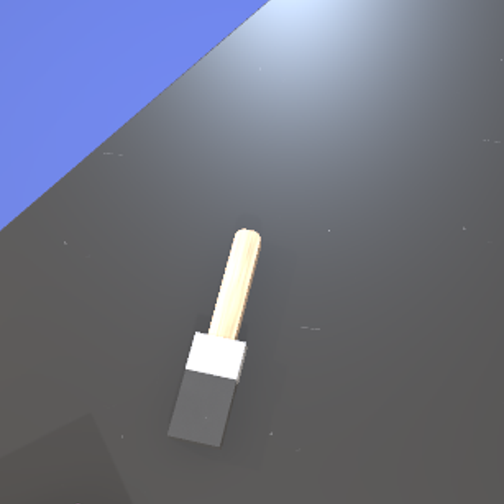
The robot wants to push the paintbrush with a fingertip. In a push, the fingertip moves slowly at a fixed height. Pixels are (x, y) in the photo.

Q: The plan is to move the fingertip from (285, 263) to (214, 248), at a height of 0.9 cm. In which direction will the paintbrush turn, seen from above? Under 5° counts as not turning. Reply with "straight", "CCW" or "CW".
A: CCW
